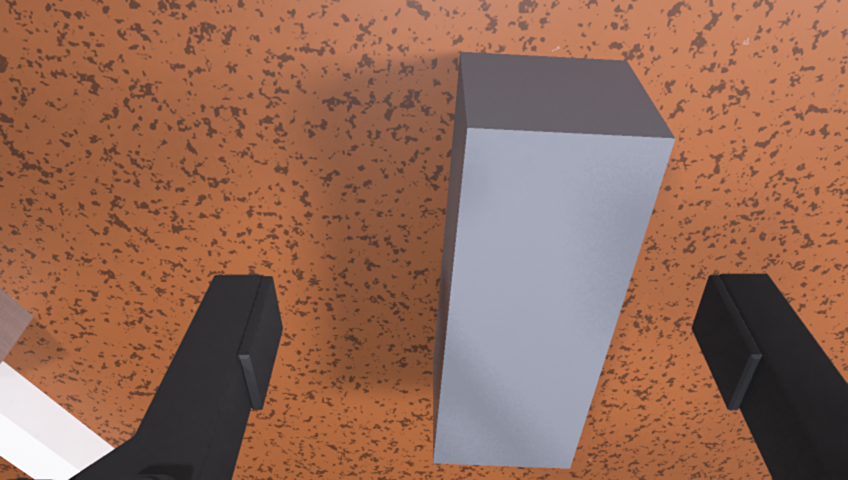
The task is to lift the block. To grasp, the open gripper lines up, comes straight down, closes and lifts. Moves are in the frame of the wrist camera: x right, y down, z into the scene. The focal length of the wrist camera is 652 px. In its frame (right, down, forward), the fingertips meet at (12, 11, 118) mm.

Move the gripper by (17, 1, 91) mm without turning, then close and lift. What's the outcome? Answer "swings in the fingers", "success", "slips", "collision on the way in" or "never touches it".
success
